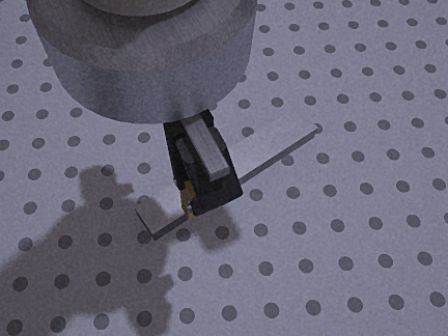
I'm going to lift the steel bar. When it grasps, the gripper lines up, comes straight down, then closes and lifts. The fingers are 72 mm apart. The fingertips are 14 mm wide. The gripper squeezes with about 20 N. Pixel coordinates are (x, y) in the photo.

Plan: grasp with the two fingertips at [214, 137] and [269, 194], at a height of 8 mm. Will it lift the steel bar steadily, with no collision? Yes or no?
Yes
